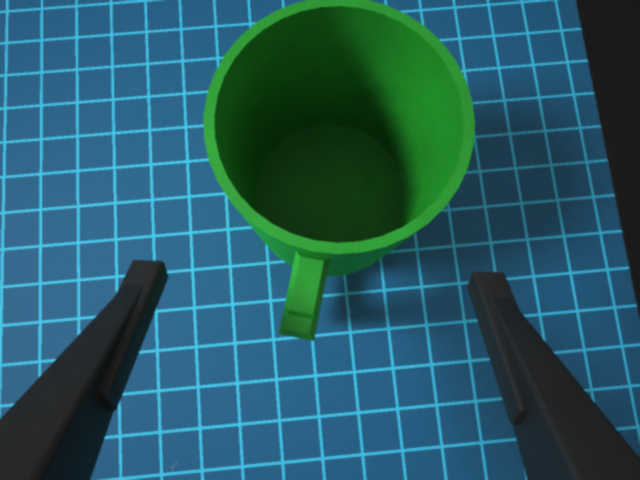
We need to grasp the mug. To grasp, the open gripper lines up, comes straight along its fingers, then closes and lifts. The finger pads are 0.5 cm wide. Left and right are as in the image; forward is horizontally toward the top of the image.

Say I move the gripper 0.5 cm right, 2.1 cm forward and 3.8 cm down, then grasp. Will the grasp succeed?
Yes.

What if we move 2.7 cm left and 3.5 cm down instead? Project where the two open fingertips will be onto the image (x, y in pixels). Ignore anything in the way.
(126, 277) and (363, 285)
